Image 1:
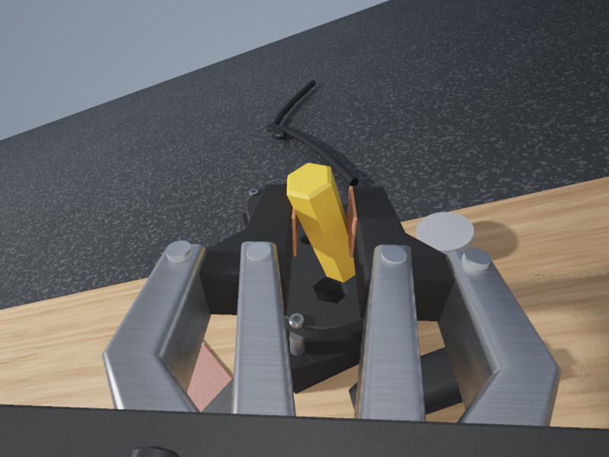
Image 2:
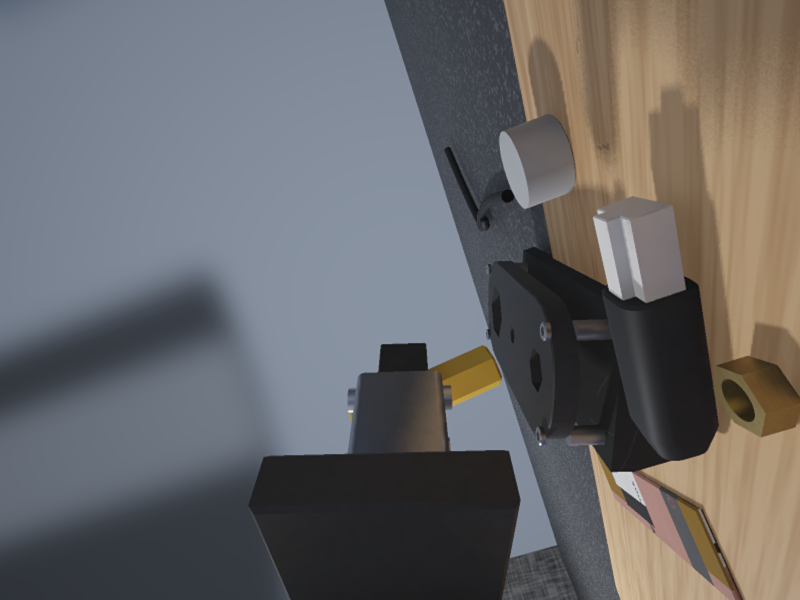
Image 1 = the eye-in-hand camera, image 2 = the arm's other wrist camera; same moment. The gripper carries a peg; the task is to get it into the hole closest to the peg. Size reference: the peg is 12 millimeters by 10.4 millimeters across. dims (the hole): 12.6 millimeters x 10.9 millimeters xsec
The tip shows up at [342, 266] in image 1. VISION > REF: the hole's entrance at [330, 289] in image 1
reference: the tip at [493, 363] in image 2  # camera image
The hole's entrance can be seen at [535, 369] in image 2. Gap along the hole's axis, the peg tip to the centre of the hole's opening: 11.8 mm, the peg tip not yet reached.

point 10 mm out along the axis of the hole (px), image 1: [332, 268]
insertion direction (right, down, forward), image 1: [0.00, 0.79, 0.61]
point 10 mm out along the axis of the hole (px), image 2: [499, 370]
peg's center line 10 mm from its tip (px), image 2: [460, 379]
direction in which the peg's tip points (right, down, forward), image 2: [0.92, -0.40, 0.03]
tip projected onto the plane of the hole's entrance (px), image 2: [538, 362]
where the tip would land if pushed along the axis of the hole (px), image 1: [340, 291]
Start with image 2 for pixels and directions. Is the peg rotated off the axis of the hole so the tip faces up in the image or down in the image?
up
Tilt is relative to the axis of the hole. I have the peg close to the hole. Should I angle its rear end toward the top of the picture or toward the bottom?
Top
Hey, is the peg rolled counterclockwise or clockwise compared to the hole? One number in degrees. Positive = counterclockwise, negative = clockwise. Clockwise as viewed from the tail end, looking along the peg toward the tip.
-19
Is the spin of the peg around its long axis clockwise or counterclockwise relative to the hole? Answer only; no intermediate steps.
clockwise
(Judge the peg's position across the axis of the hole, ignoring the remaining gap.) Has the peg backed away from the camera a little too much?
No
